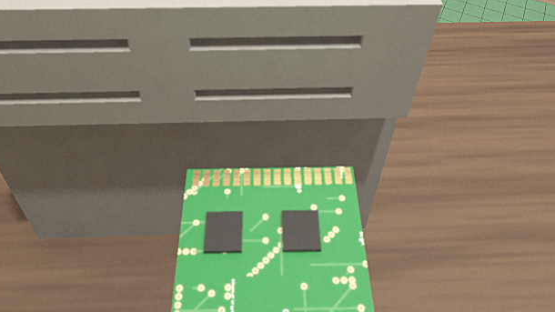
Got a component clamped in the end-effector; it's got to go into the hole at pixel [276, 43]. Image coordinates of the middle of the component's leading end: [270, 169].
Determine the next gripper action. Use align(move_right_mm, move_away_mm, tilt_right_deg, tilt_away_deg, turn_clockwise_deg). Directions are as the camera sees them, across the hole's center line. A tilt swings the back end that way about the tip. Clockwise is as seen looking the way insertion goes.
align(2.9, -18.9, 2, -1, 2)
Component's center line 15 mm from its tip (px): [271, 240]
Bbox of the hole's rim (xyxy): [189, 36, 362, 49]
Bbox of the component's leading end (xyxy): [187, 166, 352, 173]
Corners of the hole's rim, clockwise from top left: [189, 39], [362, 36], [360, 46], [190, 49]
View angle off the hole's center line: 43 degrees
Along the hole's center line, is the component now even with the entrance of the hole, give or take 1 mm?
No
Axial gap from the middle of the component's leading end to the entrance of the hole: 17.0 mm
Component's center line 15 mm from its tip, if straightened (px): [273, 240]
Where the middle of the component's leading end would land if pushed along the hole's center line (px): [266, 105]
